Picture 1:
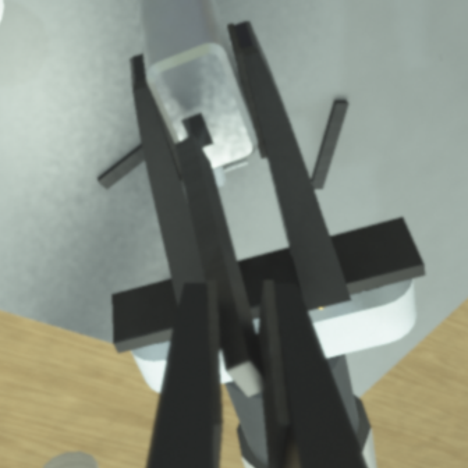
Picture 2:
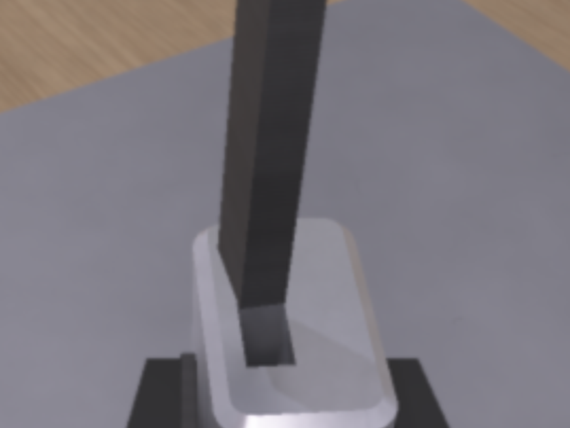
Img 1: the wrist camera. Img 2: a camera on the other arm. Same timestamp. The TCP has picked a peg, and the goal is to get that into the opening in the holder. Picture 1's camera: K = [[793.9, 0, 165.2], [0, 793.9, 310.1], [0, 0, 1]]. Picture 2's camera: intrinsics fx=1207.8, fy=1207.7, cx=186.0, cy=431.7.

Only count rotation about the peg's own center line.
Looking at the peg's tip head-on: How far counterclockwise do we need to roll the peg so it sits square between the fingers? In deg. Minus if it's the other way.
29
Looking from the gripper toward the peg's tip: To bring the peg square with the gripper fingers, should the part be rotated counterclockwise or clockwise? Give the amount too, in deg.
clockwise, 29 degrees
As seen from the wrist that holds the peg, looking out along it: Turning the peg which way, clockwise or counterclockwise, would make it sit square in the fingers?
clockwise
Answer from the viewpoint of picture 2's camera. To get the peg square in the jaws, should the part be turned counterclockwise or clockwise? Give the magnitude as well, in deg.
clockwise, 29 degrees
